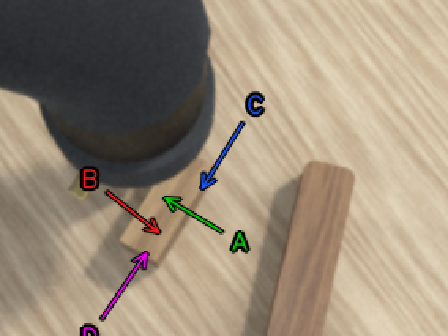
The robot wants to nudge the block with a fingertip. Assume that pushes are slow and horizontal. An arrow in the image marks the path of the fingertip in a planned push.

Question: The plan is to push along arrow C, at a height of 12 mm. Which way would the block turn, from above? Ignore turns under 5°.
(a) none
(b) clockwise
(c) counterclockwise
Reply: b
